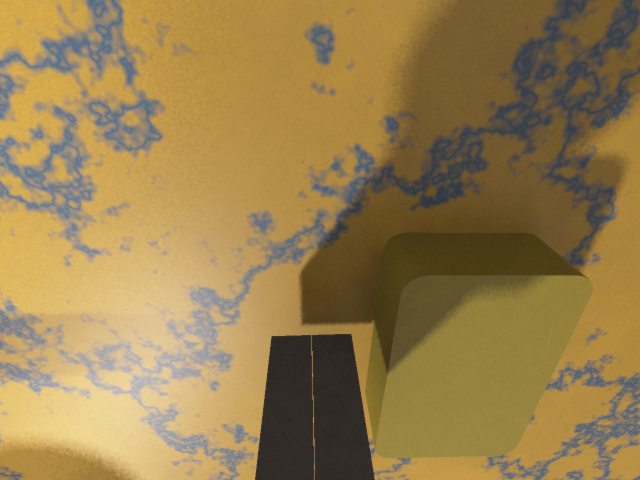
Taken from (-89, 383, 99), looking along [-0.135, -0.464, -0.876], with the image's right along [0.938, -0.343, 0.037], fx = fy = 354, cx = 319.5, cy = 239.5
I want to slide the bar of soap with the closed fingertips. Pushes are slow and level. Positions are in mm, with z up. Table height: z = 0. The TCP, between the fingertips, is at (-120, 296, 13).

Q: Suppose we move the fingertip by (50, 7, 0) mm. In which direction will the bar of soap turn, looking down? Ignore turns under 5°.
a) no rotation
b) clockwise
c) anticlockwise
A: b

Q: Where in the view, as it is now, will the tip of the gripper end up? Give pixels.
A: (456, 297)

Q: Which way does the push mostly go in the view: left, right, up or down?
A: right
